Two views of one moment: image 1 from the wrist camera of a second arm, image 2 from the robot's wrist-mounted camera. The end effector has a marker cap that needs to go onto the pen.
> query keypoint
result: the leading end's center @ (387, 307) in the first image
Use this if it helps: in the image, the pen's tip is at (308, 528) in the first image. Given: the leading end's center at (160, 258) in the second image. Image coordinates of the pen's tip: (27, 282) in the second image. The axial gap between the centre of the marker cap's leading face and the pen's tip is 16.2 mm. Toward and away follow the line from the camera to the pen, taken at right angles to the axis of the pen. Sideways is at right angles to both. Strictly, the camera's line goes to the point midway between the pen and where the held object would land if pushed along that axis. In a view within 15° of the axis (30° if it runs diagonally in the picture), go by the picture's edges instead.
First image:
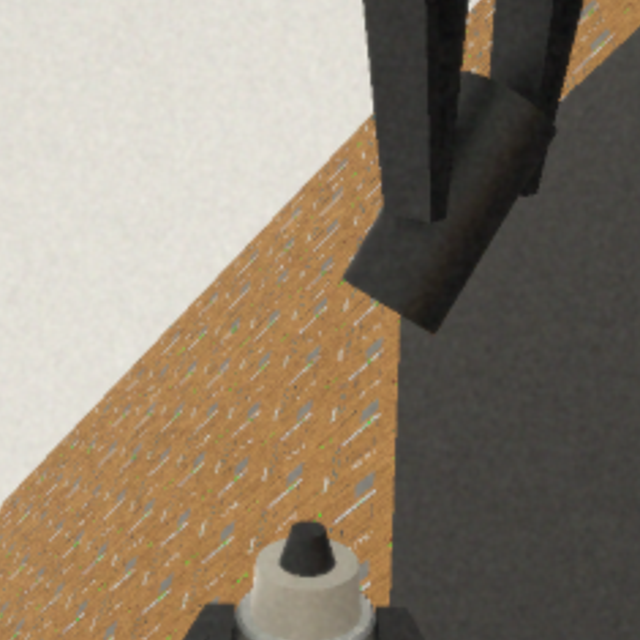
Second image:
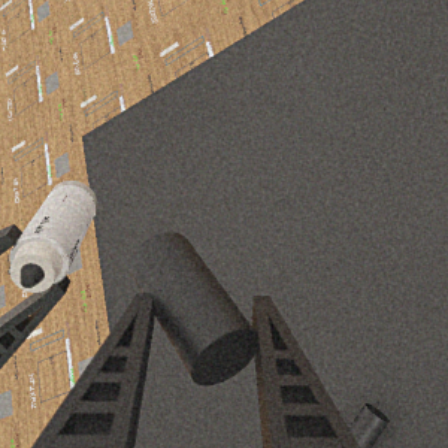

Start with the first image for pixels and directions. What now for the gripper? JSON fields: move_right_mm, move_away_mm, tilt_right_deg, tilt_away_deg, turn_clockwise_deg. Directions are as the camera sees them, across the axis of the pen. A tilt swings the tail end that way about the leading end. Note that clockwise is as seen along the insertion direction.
{"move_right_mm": -9.8, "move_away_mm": -43.2, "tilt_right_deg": -28, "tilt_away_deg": -16, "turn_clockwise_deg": 0}
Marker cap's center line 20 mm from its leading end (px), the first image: (454, 194)
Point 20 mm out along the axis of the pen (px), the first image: (312, 381)
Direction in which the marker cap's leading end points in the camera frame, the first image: [-0.51, 0.85, 0.15]
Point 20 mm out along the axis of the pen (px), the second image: (4, 321)
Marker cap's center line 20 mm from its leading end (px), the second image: (194, 310)
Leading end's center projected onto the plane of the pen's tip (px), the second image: (165, 231)
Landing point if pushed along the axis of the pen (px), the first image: (382, 403)

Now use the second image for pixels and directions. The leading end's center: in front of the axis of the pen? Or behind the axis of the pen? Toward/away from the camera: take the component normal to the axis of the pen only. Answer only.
In front

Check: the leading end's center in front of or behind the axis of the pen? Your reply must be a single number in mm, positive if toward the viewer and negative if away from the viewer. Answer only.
31.6

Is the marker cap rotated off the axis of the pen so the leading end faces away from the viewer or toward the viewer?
Toward

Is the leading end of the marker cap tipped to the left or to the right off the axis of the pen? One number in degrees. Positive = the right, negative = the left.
-32

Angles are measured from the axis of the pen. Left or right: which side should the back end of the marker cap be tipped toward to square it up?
Left
